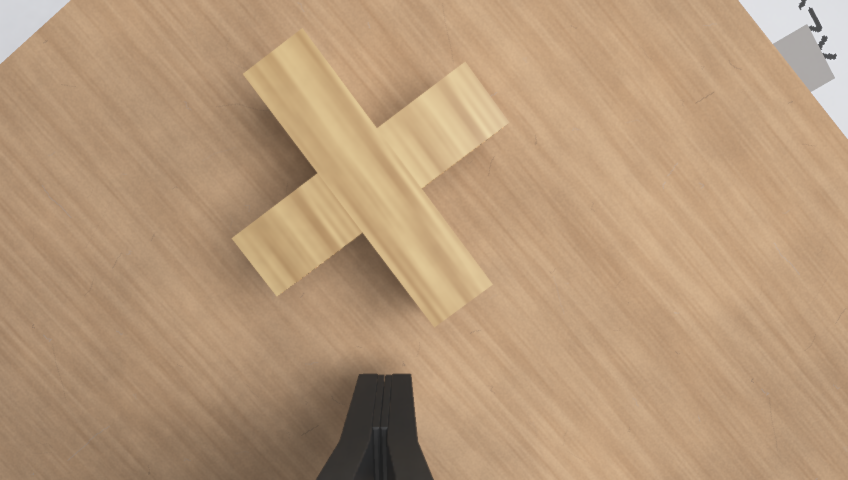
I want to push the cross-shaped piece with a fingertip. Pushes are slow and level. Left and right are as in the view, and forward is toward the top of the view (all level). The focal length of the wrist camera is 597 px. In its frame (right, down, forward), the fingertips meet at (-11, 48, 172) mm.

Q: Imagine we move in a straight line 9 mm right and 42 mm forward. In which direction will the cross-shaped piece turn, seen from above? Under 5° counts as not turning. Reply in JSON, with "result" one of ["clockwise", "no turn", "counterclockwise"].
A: {"result": "counterclockwise"}

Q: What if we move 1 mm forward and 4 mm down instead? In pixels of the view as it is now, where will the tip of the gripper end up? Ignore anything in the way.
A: (386, 397)

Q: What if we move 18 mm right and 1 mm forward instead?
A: (448, 400)
